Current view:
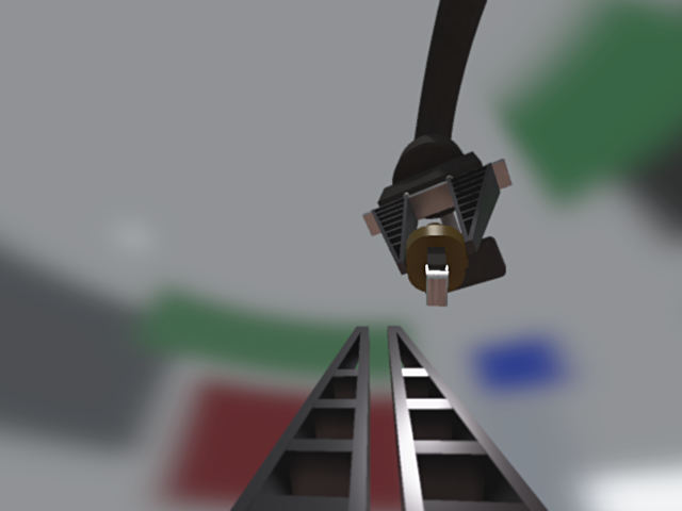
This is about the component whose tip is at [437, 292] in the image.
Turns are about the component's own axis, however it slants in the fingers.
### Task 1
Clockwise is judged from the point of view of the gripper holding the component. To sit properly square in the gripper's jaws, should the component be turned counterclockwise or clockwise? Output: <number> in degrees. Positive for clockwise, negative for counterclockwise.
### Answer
20
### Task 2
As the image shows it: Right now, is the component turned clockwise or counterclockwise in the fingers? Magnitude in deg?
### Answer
Clockwise, 20°
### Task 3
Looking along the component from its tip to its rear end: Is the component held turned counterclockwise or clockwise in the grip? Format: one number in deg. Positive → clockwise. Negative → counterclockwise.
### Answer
20
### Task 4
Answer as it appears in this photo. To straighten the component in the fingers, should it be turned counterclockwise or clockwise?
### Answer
Counterclockwise
